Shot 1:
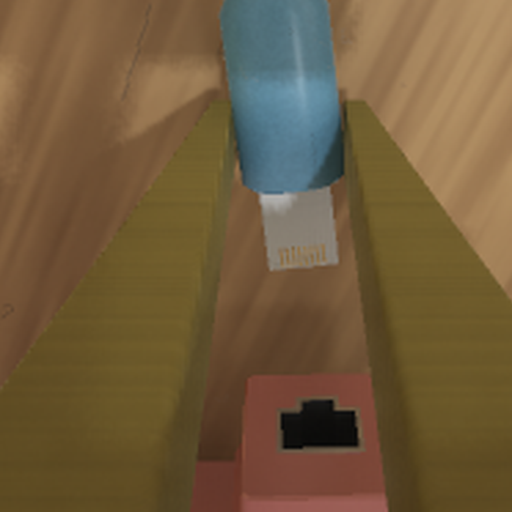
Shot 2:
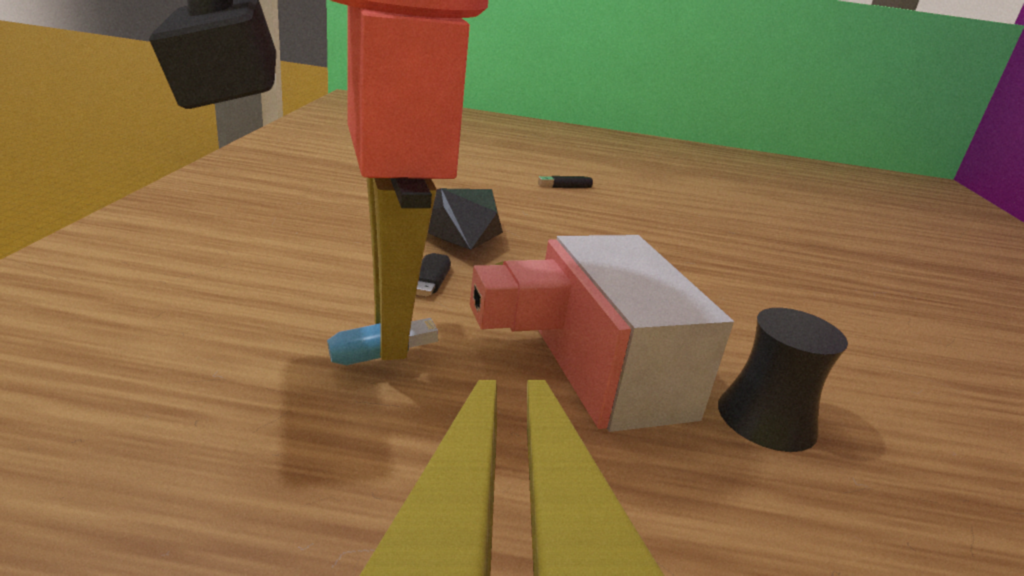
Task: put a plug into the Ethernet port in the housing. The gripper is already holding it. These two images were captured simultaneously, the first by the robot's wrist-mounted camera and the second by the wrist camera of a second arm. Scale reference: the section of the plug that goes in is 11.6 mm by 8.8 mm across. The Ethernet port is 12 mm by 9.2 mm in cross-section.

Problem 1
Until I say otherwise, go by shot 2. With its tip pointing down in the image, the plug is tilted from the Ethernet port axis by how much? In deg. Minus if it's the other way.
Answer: -8
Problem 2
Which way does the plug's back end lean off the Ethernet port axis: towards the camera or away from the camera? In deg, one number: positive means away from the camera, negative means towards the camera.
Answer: -3
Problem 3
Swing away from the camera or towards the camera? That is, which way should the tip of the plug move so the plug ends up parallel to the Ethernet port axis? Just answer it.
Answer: towards
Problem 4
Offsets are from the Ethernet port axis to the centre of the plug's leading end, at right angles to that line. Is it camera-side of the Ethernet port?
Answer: No.
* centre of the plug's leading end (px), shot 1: (303, 257)
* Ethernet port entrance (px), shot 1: (319, 429)
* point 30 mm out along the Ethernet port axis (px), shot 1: (321, 267)
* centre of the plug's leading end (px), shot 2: (434, 329)
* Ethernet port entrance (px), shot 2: (477, 297)
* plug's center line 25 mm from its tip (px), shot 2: (383, 340)
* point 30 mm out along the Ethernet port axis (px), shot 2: (415, 299)
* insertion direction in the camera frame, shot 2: [0.95, -0.04, 0.31]
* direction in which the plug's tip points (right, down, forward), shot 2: [0.92, -0.18, 0.36]
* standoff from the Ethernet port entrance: 20.3 mm
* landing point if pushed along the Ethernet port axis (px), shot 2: (475, 327)
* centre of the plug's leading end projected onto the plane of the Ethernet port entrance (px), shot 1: (303, 355)
